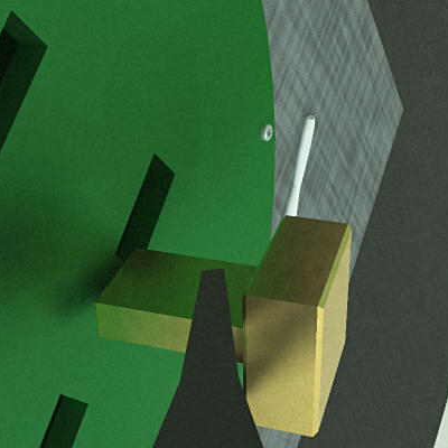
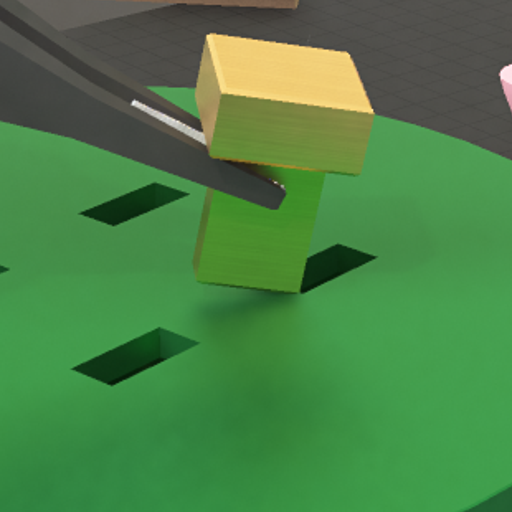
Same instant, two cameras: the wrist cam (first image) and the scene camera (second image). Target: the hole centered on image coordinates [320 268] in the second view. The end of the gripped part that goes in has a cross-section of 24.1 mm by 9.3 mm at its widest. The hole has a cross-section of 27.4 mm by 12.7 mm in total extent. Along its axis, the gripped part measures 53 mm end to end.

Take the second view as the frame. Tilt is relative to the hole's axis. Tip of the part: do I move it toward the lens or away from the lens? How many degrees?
Toward the lens, 2°
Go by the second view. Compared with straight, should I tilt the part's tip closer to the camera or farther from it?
Closer to the camera.
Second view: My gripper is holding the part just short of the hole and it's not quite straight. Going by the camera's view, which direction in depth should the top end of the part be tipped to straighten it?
Away from the camera
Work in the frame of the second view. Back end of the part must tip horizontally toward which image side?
Left
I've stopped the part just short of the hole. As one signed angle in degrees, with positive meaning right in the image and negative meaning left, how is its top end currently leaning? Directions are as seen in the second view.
12°
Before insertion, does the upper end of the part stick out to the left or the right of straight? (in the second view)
right
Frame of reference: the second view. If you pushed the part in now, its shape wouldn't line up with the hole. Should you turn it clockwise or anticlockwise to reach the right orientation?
Turn it anticlockwise.
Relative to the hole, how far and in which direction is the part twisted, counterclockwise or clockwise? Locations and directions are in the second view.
It's twisted 41° clockwise.
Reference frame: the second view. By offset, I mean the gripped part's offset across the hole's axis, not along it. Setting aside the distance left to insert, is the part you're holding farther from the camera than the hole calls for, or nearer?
Nearer
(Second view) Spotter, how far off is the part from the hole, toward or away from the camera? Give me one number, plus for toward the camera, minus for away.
+13 mm
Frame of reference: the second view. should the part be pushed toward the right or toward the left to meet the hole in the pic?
toward the right
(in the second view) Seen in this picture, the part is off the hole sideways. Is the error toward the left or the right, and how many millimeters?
Toward the left, 18 mm
